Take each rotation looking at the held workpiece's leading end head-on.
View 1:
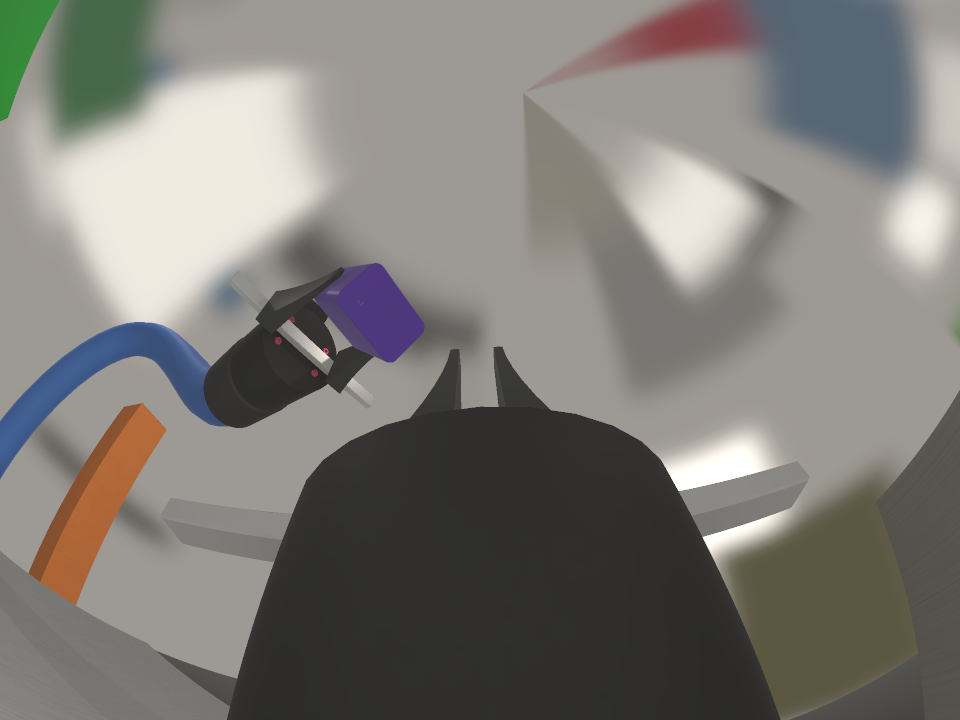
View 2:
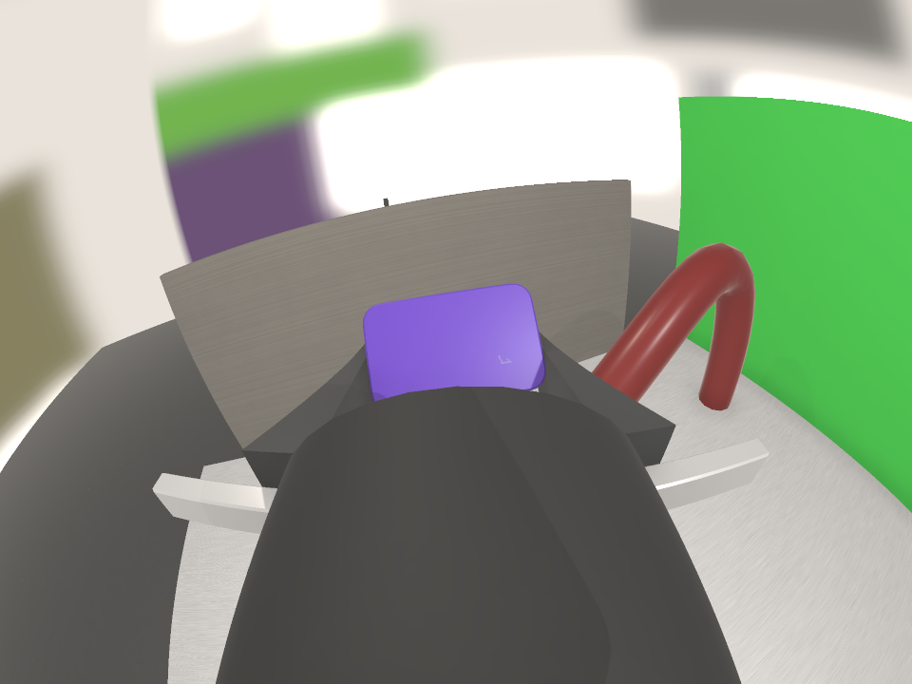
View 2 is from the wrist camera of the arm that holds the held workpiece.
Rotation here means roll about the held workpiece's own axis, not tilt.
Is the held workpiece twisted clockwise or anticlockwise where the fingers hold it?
Clockwise

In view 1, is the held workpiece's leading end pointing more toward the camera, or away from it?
Toward

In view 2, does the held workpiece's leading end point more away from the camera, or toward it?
Away
